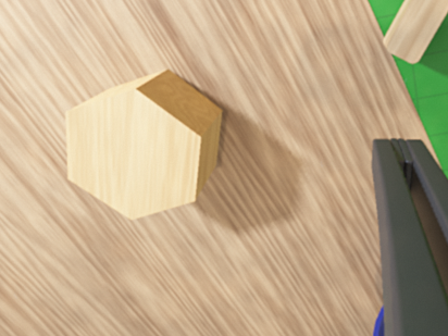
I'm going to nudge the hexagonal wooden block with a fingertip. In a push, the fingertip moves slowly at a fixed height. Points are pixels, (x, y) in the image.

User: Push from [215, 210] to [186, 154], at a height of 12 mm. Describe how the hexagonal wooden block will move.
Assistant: It slides, and turns counterclockwise by about 10° (seen from above).
